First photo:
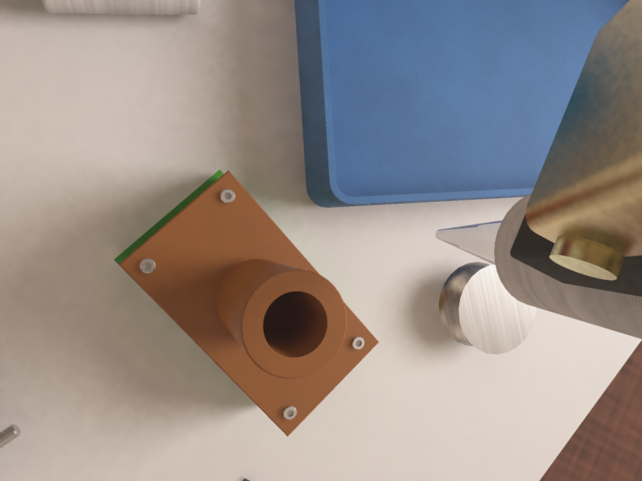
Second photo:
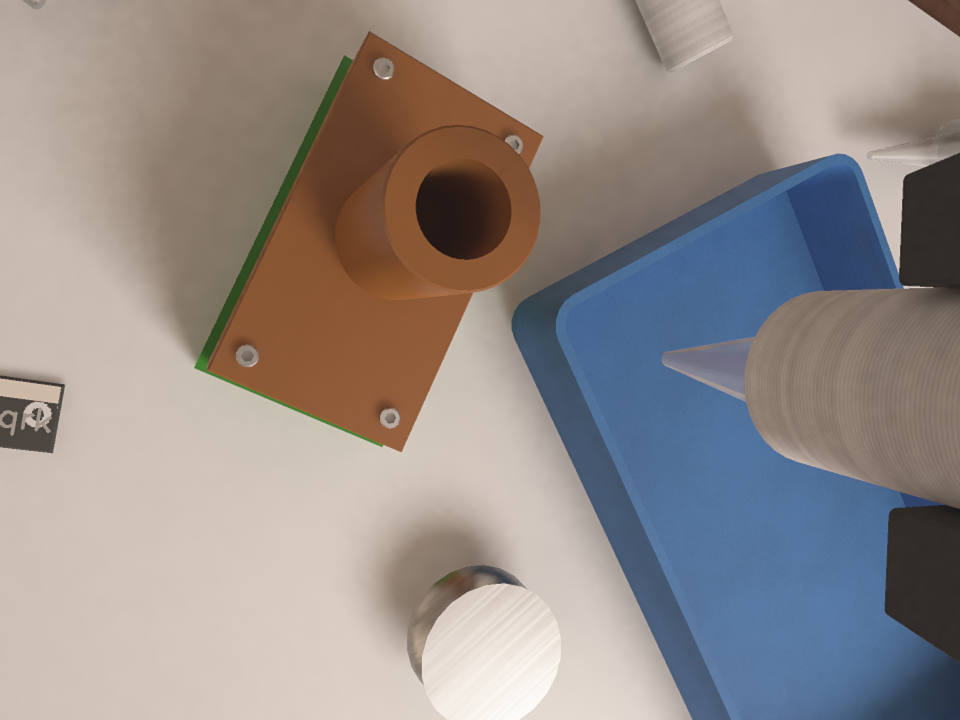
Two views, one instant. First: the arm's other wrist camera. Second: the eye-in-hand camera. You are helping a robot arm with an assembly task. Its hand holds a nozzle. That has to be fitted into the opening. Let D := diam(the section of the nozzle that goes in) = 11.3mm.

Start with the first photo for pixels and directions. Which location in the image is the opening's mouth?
(295, 324)

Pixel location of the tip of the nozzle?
(439, 234)

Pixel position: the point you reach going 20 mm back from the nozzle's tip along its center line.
(492, 241)

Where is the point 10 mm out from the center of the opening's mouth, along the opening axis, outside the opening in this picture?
(308, 332)

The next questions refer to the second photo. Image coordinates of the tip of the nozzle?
(668, 358)

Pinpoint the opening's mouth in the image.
(464, 209)

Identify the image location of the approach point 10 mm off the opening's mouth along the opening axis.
(487, 199)

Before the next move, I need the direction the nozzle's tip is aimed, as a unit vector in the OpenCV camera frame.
[-0.26, -0.06, 0.96]

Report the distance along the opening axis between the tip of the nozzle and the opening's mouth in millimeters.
5.7 mm

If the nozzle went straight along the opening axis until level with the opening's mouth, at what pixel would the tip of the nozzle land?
(648, 357)

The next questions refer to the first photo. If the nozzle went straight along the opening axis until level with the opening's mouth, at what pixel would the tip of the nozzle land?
(427, 234)

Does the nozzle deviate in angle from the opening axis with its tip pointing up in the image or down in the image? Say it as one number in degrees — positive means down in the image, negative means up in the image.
-3.9

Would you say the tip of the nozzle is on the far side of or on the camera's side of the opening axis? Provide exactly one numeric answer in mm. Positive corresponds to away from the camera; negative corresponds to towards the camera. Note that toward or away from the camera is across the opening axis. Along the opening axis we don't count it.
+26.7

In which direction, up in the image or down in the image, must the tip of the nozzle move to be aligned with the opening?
Down

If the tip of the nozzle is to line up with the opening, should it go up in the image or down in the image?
Down

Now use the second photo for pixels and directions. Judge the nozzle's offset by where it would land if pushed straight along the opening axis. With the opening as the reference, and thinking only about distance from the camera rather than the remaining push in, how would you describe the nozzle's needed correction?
Closer to the camera

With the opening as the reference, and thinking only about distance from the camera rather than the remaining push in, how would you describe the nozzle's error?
Further from the camera than the target
